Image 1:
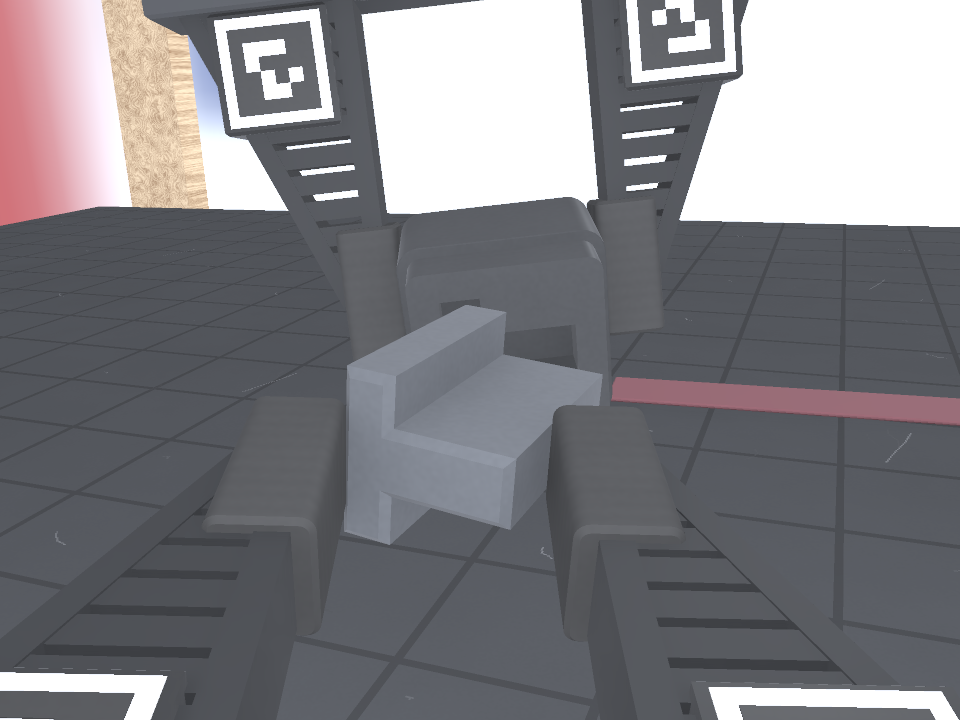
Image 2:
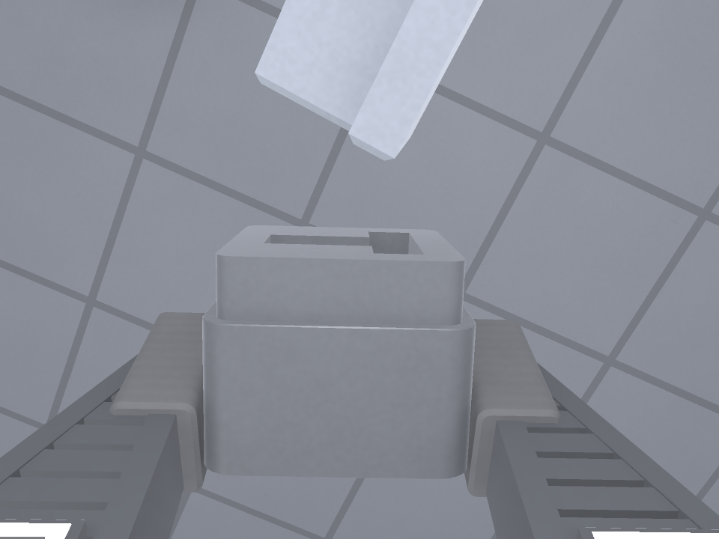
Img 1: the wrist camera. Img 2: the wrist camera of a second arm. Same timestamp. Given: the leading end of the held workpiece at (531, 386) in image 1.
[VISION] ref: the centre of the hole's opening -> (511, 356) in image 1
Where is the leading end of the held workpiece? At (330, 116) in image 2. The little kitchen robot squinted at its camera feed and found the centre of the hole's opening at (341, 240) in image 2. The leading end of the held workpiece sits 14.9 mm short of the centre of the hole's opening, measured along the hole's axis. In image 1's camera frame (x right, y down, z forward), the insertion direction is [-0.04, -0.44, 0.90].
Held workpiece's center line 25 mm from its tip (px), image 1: (441, 459)
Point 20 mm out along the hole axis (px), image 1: (523, 428)
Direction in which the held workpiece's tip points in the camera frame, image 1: [0.41, -0.27, 0.87]
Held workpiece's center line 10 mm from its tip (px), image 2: (369, 34)
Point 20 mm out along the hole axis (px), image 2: (345, 73)
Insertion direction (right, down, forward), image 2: [-0.03, 0.98, 0.18]
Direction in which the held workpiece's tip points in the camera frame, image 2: [-0.45, 0.83, 0.34]
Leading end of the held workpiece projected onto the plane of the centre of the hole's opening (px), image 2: (327, 243)
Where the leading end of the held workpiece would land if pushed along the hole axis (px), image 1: (521, 336)
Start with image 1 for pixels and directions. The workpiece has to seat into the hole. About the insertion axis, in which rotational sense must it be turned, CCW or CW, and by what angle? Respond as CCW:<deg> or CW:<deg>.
CCW:8
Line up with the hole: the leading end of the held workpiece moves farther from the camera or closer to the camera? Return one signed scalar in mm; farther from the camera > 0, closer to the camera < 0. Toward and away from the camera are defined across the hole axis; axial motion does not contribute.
3
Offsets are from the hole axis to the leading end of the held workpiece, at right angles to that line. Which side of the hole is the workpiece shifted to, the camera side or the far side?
The camera side, 3 mm.
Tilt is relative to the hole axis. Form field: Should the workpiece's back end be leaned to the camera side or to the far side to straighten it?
The back end should be leaned 14° to the far side.
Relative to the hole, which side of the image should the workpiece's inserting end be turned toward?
Left
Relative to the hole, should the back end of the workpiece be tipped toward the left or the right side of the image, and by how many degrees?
Toward the right side, 24 degrees
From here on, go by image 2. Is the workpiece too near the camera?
Yes
